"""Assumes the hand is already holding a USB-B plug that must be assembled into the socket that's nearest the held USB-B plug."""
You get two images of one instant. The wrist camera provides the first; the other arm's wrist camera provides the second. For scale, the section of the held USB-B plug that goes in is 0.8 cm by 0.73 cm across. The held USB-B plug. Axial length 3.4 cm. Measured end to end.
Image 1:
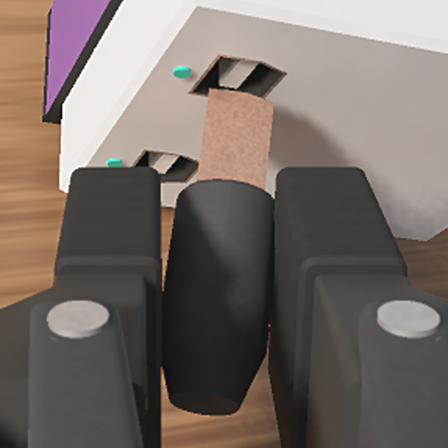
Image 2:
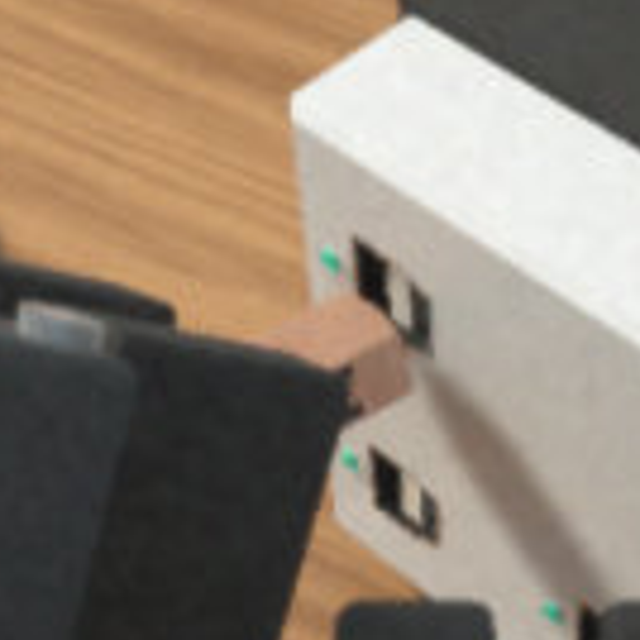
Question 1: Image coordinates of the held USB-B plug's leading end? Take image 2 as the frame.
[383, 346]
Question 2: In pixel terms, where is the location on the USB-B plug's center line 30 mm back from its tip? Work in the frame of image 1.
[208, 363]
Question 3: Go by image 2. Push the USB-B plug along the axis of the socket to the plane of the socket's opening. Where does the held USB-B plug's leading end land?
[403, 330]
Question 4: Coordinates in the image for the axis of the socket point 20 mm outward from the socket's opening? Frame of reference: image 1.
[245, 248]
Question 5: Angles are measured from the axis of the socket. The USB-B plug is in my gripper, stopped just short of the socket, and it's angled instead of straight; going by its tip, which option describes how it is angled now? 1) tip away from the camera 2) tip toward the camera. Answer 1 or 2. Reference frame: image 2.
2
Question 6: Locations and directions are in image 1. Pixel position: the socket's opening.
[239, 80]
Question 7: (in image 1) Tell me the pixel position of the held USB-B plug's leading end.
[239, 110]
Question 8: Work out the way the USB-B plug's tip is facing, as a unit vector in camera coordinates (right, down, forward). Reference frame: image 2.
[0.80, -0.47, 0.37]
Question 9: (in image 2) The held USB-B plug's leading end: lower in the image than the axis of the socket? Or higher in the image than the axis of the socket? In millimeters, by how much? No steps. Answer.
Lower, 2.4 mm
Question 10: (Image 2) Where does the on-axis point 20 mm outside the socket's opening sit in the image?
[203, 443]
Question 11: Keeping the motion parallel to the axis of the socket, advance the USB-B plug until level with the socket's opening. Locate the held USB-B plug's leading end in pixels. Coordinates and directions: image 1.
[239, 92]
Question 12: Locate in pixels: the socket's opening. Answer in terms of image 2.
[392, 301]
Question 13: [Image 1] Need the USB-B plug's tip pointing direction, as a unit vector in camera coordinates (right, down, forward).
[0.14, -0.84, 0.52]
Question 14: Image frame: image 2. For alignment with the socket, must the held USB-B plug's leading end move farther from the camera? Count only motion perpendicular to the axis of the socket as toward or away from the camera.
No
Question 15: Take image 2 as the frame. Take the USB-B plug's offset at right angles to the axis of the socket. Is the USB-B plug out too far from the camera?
Yes
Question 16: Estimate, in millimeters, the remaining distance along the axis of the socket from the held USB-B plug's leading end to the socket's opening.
2.3 mm
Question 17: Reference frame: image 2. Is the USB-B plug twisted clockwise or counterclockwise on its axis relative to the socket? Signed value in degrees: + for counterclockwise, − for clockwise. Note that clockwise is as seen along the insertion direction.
19
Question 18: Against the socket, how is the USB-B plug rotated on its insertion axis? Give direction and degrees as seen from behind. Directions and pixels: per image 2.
Anticlockwise 19°
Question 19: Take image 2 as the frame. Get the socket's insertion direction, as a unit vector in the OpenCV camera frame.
[0.70, -0.58, 0.43]
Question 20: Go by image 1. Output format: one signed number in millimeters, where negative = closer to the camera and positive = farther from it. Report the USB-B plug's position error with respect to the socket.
2.8
